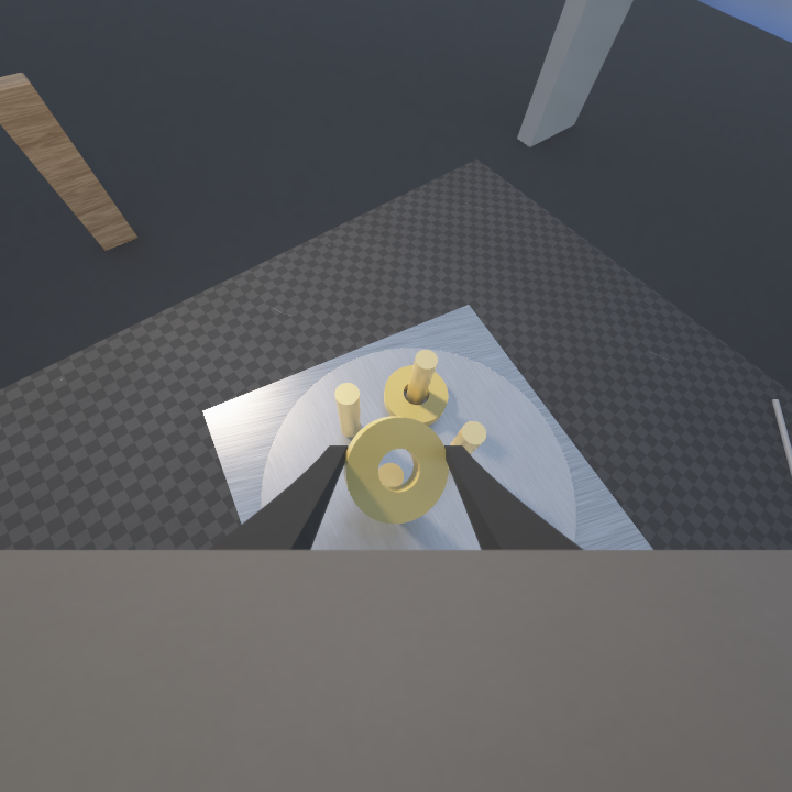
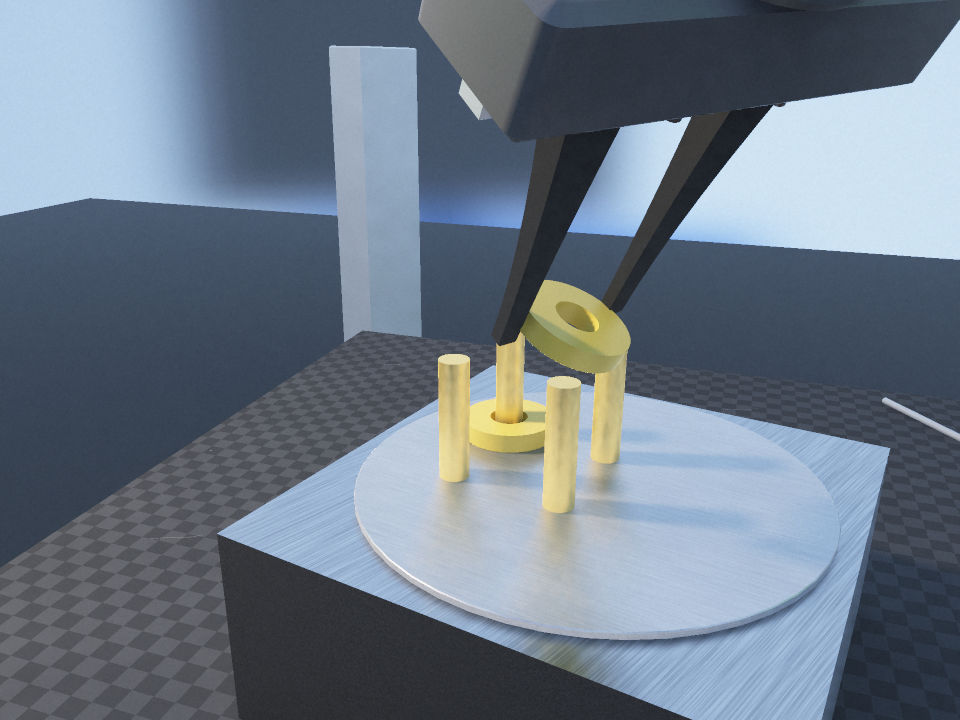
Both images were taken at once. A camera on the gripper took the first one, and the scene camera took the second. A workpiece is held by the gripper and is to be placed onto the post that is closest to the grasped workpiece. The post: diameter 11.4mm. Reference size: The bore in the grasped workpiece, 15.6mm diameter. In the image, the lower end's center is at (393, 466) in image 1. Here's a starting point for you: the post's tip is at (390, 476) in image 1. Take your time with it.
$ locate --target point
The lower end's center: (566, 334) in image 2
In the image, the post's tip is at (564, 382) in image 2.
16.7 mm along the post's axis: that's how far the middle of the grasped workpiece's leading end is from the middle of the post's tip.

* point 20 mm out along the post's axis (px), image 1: (394, 464)
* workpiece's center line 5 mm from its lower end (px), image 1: (397, 469)
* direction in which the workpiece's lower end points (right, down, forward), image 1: [-0.27, 0.00, 0.96]
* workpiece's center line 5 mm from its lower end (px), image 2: (573, 322)
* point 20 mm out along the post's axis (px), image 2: (566, 324)
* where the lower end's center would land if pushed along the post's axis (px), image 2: (564, 382)
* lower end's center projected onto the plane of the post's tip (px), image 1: (391, 476)

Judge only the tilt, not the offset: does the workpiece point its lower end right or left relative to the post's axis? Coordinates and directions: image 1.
left

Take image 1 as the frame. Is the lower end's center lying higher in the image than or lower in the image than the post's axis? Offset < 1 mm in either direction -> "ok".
ok

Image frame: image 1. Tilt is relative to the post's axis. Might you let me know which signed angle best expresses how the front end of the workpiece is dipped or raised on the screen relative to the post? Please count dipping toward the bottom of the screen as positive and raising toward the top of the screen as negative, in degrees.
-24°

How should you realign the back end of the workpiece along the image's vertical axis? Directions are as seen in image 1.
Tilt it up

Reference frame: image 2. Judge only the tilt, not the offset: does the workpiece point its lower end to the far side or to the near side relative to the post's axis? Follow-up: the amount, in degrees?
13 degrees to the far side

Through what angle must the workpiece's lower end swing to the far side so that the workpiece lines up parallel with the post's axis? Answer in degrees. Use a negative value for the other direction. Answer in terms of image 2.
-13
